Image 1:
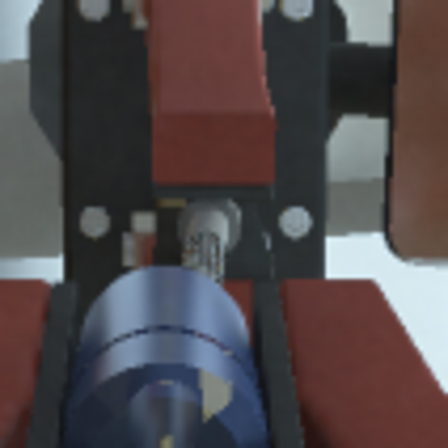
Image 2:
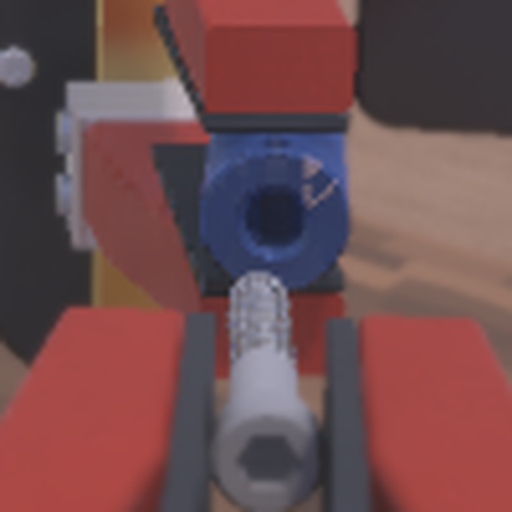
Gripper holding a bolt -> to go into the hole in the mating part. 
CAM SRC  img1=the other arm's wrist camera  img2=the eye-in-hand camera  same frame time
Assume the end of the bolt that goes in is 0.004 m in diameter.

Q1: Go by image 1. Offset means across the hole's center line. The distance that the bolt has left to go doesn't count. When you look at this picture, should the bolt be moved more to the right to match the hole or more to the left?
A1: left
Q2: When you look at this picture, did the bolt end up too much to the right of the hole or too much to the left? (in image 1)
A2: right
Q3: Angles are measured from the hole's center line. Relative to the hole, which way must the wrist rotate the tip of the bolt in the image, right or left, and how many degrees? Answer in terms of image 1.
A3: Right, 3.2 degrees
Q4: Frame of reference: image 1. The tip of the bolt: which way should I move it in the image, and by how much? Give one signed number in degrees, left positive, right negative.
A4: -3.2°
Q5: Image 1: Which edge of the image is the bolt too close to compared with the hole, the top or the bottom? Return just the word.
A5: bottom
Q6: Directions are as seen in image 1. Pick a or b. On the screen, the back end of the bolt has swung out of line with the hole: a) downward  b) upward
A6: b
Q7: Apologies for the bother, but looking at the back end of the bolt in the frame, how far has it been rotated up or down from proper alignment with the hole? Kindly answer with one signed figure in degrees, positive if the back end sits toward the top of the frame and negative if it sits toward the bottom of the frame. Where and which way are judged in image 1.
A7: +1.6°
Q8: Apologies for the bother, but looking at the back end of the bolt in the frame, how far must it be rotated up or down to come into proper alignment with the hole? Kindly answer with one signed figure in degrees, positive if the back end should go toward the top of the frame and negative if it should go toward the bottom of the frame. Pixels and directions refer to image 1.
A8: -1.6°
